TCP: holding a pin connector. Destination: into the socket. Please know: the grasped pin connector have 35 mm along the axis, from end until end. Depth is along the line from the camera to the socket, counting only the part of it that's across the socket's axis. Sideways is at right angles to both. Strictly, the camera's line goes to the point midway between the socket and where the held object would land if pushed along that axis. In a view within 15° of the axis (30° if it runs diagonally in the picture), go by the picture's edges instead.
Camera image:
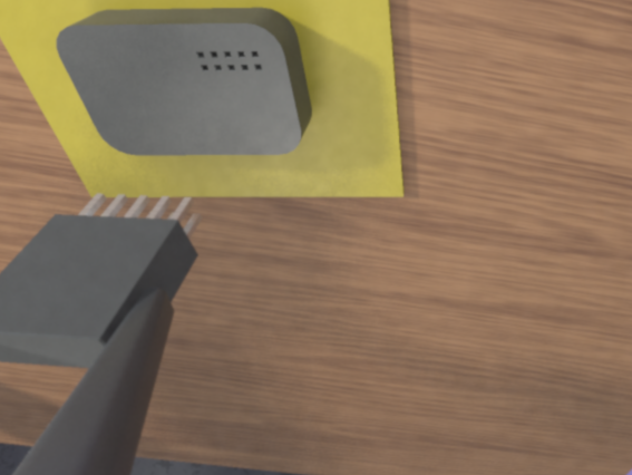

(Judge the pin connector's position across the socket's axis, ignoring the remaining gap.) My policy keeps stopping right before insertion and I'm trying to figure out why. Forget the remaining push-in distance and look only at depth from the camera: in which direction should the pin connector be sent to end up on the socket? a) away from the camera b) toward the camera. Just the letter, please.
a
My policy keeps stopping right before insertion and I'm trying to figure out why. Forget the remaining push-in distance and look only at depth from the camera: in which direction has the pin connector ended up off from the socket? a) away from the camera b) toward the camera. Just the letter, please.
b
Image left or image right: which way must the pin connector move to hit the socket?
Image left
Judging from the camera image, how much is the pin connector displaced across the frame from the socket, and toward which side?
10 mm toward the right
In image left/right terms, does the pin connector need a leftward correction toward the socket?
Yes
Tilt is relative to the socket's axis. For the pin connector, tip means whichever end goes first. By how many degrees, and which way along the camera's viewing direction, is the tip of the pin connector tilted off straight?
6.9° toward the camera
